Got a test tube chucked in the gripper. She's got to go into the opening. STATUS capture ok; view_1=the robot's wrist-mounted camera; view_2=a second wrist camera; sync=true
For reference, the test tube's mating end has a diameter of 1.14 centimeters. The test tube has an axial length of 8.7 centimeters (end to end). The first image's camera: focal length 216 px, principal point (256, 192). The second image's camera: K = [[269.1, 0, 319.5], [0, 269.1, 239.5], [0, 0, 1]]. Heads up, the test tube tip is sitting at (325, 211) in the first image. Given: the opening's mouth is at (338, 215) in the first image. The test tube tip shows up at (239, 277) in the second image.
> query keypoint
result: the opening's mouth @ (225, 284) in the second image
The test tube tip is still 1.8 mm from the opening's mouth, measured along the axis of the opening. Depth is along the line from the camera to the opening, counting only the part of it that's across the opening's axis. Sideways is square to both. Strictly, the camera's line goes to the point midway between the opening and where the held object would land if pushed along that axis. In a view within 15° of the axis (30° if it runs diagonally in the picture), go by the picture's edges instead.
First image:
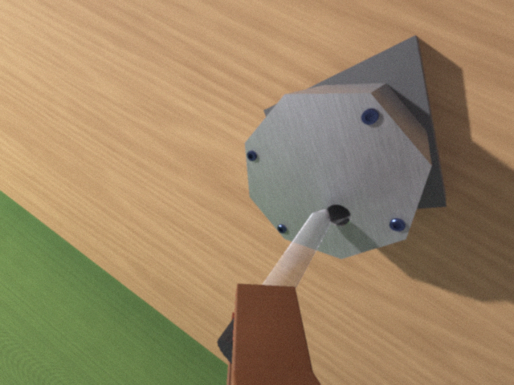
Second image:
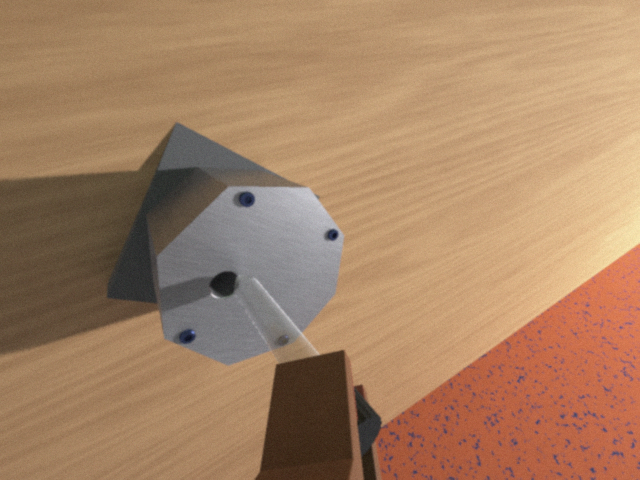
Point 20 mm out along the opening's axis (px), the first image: (327, 235)
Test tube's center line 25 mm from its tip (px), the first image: (310, 235)
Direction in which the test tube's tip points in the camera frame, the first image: [0.54, -0.43, 0.72]
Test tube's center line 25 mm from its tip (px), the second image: (259, 304)
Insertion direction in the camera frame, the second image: [-0.56, -0.33, 0.76]
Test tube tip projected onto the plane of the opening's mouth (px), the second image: (237, 276)
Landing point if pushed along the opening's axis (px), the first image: (326, 209)
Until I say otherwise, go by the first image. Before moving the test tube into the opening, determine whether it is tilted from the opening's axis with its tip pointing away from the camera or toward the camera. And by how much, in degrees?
0°
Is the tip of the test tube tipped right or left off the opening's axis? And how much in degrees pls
0°
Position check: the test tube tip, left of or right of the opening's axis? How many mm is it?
Left, 7 mm
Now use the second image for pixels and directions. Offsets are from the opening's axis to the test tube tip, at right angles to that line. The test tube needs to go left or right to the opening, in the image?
Left
